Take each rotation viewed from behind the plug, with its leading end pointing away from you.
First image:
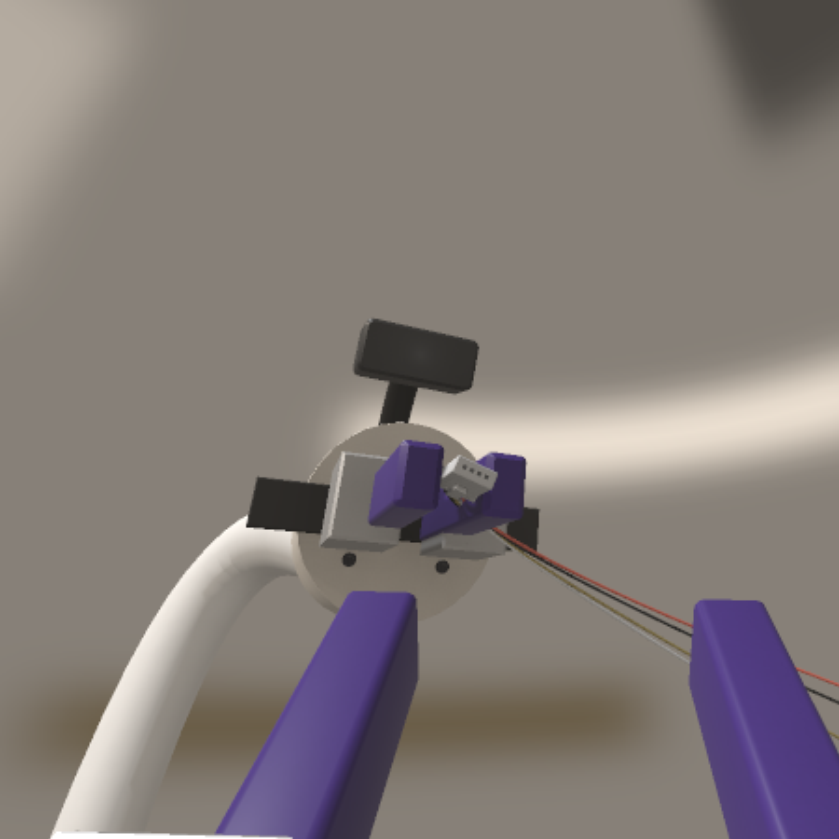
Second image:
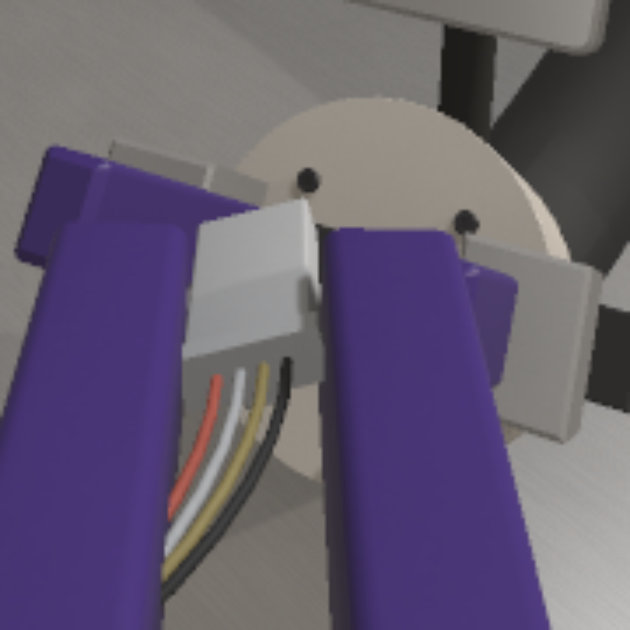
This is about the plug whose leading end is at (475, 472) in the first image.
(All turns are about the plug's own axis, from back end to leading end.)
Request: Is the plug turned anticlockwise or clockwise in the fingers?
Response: Anticlockwise
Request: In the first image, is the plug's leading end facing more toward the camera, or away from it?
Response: Toward
